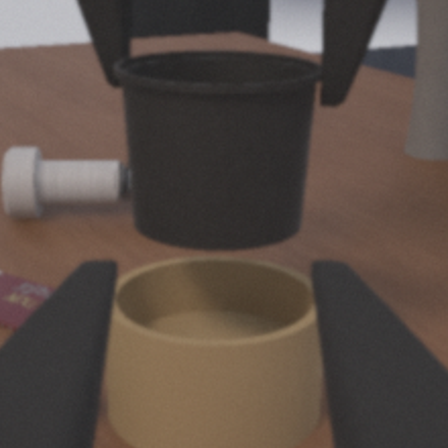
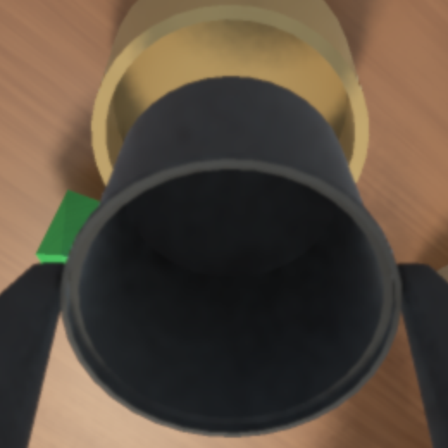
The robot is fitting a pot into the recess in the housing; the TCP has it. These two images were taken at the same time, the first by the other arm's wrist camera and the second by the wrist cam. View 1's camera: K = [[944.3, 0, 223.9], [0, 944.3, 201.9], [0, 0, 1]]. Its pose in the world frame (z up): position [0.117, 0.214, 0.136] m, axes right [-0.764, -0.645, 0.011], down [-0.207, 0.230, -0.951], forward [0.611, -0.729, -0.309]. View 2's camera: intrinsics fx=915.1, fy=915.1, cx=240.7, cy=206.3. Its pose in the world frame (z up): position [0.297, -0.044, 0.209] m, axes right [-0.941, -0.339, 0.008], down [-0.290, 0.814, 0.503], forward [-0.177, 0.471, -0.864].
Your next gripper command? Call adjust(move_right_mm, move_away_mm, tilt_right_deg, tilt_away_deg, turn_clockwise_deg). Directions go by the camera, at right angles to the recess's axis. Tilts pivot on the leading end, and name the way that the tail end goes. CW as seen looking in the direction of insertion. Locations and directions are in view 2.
adjust(-0.2, 0.9, 0, 0, 0)
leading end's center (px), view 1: (217, 221)
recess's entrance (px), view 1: (214, 296)
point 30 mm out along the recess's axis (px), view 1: (215, 189)
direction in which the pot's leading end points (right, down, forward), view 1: [-0.01, 0.95, 0.30]
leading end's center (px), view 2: (231, 183)
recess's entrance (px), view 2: (230, 139)
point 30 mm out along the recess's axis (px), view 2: (230, 211)
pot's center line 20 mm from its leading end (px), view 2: (231, 238)
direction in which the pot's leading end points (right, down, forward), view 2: [-0.01, -0.50, 0.87]
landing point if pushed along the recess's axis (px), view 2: (231, 135)
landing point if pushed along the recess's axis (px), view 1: (216, 294)
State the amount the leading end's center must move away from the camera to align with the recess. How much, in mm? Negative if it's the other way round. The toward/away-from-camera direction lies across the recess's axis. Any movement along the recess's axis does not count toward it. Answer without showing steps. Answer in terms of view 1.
-1
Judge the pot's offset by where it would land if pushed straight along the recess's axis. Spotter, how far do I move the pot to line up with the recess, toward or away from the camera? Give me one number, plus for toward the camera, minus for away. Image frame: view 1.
+1 mm
